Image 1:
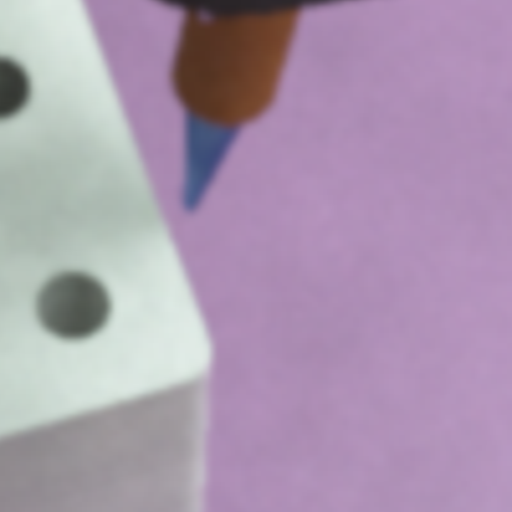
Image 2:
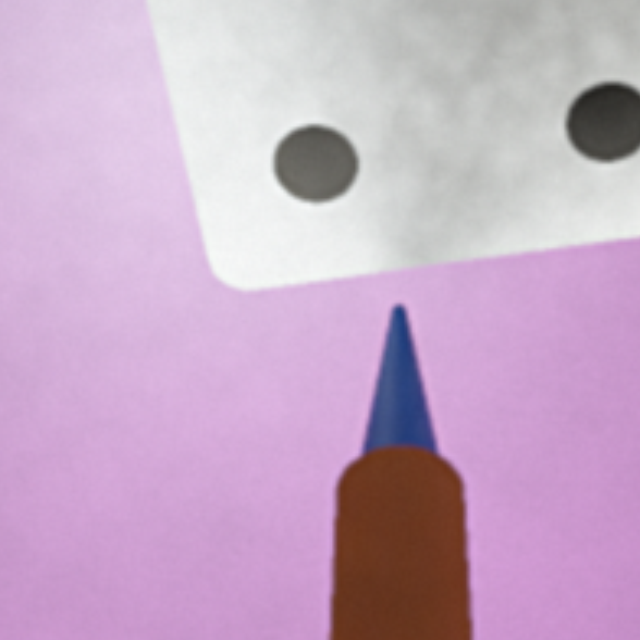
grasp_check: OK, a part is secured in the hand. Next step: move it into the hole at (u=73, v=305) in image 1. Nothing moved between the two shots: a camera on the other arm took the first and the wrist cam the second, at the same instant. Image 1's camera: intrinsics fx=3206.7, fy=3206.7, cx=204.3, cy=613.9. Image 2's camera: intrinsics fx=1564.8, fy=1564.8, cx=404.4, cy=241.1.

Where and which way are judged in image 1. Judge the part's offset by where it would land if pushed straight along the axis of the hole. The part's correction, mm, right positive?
-10.4 mm
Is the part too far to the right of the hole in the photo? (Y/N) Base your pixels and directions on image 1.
Y
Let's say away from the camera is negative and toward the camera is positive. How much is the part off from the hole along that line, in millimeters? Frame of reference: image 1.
-8.4 mm
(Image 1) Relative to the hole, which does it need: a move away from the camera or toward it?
toward
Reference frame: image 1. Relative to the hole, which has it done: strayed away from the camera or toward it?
away
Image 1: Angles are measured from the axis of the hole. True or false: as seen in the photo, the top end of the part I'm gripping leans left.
False
